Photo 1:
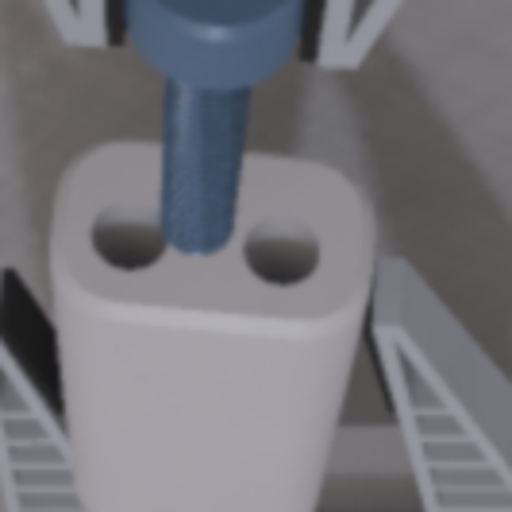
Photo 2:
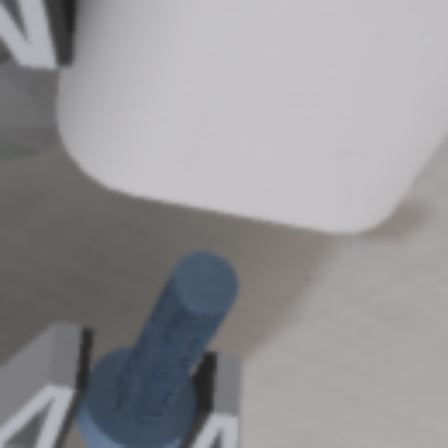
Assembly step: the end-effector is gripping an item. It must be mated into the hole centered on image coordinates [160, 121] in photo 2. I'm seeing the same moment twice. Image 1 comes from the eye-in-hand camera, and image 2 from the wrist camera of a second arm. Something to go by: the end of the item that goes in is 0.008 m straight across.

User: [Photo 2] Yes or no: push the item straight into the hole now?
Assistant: No. Shift the item 11.6 mm left and 4.5 mm away from the camera. Then guide it straight in.
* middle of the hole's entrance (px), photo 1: [281, 250]
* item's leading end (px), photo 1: [197, 224]
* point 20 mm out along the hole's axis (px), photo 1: [294, 161]
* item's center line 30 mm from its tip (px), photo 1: [210, 60]
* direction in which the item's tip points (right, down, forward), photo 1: [-0.13, 0.31, 0.94]
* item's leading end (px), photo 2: [206, 280]
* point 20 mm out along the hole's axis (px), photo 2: [125, 210]
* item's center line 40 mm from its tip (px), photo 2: [137, 405]
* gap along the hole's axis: 18.7 mm
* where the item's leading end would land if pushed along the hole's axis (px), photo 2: [246, 204]
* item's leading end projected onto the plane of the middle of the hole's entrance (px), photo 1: [192, 304]
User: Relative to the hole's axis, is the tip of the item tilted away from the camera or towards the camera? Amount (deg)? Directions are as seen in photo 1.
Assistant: 0°
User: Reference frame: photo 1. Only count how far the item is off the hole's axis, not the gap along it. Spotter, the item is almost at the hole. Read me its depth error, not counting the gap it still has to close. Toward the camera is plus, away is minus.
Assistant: +8.0 mm
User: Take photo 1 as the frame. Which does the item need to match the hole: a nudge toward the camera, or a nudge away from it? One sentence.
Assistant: It needs a nudge away from the camera.
